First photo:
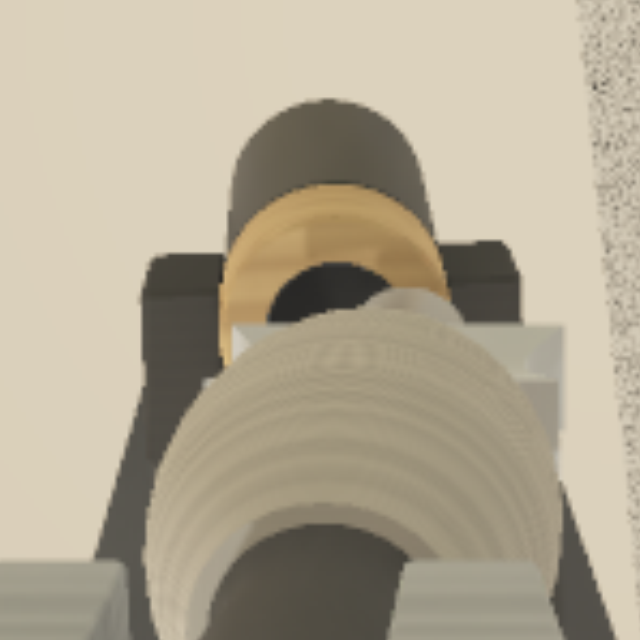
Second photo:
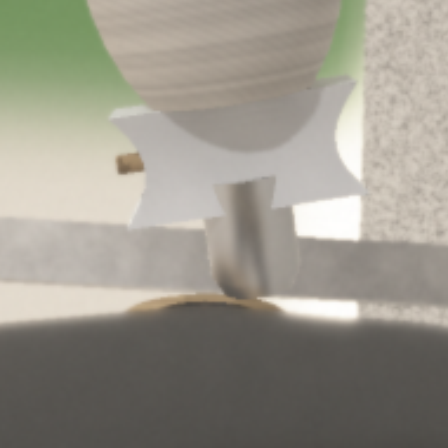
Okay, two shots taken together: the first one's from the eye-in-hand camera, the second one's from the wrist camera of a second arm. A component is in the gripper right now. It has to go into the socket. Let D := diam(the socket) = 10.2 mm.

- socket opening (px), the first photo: (336, 329)
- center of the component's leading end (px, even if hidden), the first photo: (410, 336)
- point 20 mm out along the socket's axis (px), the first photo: (342, 422)
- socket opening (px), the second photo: (205, 314)
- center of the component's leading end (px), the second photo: (258, 288)
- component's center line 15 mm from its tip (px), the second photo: (237, 140)
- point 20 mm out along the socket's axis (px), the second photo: (204, 115)
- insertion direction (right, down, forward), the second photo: [0.00, 0.97, 0.22]
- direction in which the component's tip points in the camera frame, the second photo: [0.15, 0.96, 0.25]
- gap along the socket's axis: 3 mm
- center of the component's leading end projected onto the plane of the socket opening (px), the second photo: (258, 314)
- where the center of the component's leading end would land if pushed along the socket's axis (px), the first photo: (409, 324)

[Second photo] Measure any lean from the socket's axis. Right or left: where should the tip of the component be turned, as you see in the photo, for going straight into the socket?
left

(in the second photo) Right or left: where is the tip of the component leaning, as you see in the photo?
right

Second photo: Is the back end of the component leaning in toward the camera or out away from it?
toward

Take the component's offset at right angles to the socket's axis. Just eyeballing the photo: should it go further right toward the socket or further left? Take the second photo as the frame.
It should go further left.

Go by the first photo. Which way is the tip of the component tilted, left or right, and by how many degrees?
Right, 8.4 degrees

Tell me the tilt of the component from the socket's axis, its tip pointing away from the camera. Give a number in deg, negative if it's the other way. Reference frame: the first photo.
-0.9
